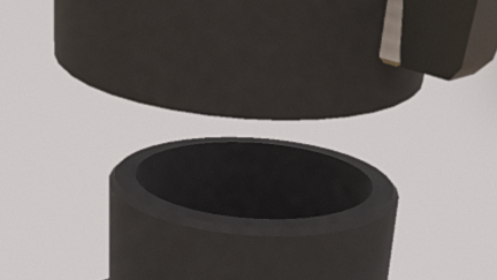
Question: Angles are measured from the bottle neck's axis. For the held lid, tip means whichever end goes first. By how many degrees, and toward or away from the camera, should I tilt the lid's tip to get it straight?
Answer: 3 degrees, toward the camera.
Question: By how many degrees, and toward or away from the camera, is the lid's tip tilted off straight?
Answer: 3 degrees, away from the camera.
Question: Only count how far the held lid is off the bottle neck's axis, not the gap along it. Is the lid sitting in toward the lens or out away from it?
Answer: in
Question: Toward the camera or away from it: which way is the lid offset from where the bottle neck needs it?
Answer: Toward
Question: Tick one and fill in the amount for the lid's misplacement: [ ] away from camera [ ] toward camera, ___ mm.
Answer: Toward camera, 3.5 mm
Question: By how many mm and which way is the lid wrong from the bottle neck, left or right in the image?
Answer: 2.3 mm left
